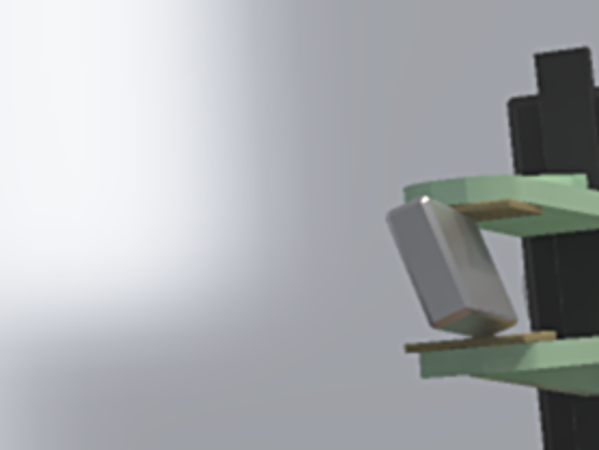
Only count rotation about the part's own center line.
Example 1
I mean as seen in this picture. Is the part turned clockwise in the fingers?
no
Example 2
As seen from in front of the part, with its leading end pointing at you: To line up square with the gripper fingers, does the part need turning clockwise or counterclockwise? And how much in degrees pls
19° clockwise
